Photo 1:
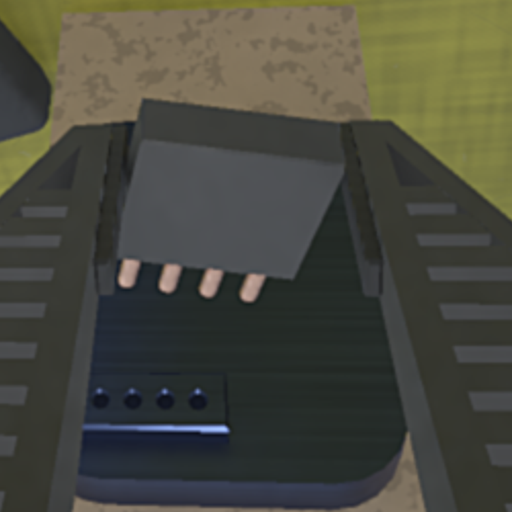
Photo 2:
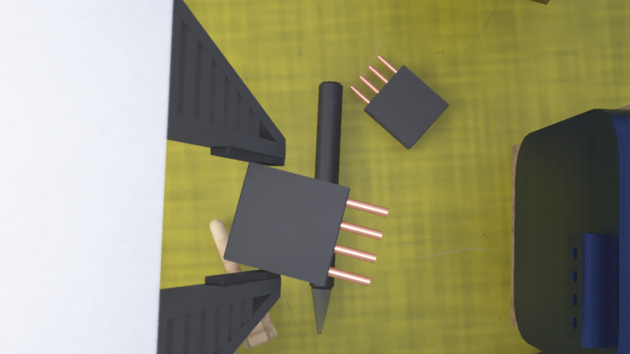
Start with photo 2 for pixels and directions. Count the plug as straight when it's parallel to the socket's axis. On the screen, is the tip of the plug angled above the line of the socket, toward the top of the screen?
No

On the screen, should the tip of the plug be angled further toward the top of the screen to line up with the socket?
Yes

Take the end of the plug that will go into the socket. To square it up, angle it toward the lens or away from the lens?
Away from the lens

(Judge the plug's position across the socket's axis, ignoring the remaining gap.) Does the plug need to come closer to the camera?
No.

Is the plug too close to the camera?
Yes.

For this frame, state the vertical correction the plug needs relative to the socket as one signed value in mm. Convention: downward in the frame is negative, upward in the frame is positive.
-7.4 mm

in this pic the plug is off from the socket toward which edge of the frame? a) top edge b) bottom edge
a

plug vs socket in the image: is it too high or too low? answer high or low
high
